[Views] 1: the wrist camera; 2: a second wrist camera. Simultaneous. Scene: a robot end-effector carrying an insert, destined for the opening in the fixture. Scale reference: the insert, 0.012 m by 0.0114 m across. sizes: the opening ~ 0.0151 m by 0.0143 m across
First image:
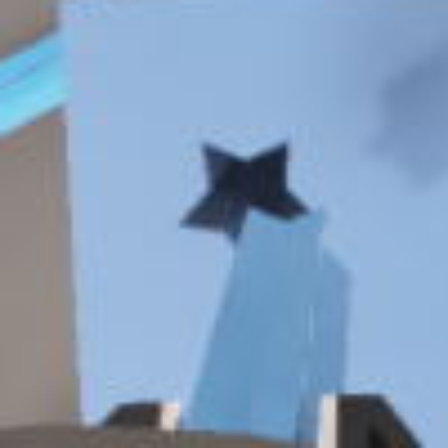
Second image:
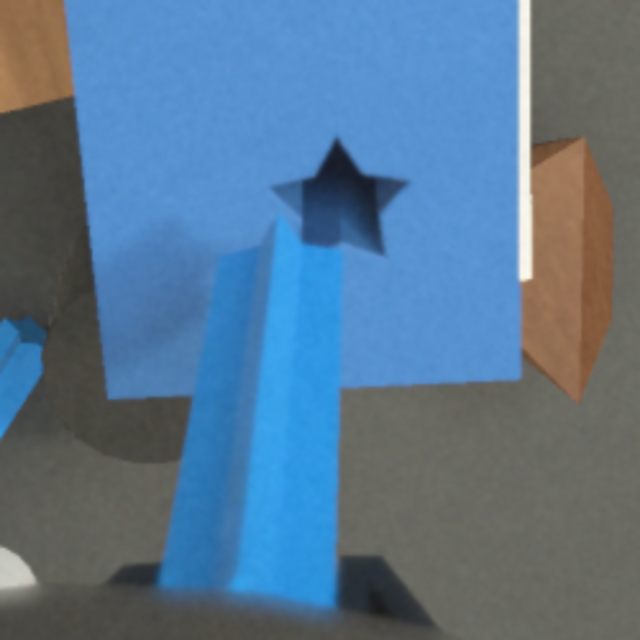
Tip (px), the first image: x=289, y=257
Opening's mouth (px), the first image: x=248, y=200
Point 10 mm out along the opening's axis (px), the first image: x=239, y=216
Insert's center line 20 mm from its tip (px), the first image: x=278, y=314
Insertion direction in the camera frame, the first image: [0.04, -0.11, 0.99]
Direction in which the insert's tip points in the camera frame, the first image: [0.01, -0.16, 0.99]
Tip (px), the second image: x=282, y=271
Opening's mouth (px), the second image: x=339, y=206
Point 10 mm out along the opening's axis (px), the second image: x=341, y=245
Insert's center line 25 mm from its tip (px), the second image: x=271, y=384
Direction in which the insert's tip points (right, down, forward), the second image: [0.00, -0.38, 0.93]
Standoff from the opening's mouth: 20.5 mm
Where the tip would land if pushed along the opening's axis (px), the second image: x=283, y=188
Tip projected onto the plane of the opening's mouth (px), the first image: x=303, y=220
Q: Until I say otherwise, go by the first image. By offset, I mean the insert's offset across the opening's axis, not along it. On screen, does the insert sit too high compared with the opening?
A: No
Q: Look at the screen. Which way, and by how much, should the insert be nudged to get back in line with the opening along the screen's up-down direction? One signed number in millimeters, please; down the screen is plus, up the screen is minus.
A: -2.2 mm
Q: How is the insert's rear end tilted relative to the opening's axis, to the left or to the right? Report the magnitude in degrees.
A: Right, 2 deg
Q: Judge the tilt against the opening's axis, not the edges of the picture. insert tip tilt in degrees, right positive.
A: -2
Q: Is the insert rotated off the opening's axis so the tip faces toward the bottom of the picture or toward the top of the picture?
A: Up
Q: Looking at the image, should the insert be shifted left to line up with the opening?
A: Yes
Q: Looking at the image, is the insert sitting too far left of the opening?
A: No
